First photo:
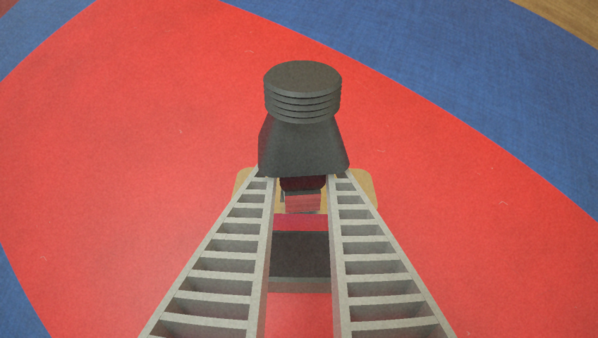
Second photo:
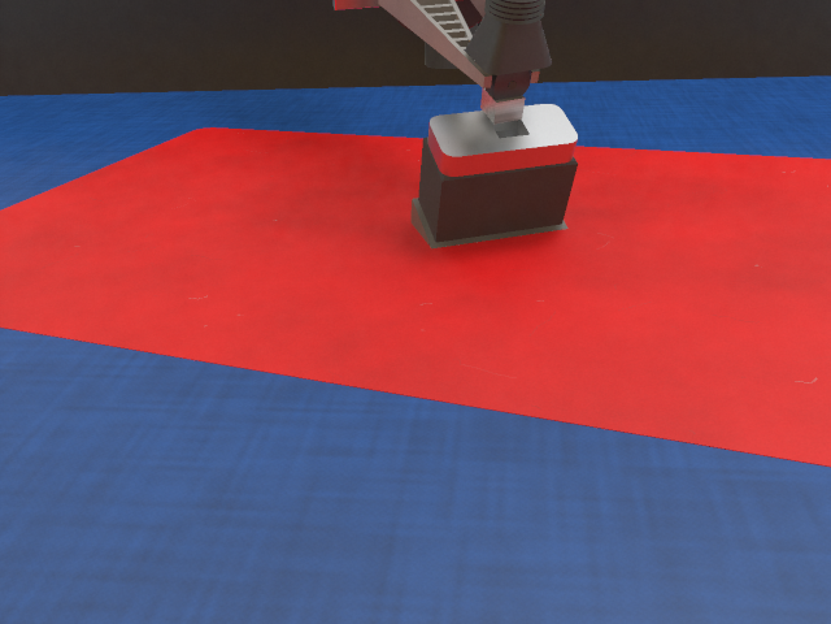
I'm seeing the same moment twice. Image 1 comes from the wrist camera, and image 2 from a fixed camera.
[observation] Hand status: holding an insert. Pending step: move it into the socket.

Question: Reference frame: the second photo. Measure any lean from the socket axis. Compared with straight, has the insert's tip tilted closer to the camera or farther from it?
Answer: Closer to the camera.
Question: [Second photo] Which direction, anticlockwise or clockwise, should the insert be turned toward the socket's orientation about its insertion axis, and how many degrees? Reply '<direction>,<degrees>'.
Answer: clockwise,6
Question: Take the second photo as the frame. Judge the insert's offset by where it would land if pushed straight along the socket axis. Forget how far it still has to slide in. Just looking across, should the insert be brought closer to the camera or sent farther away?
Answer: closer
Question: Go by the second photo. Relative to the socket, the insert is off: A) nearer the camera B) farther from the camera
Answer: B
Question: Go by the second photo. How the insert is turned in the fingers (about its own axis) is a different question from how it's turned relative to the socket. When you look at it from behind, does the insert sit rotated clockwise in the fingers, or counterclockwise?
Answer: counterclockwise
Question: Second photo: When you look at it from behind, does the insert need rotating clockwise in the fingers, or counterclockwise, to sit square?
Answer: clockwise
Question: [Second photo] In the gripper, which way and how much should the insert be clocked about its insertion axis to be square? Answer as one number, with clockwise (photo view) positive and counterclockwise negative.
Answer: 6°
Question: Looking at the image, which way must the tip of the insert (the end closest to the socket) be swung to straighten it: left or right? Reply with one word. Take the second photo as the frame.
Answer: left
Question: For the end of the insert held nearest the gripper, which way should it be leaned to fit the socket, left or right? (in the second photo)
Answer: right
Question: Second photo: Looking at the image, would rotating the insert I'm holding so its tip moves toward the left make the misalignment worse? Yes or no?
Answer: No
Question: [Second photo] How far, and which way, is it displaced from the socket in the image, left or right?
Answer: 4.2 mm left
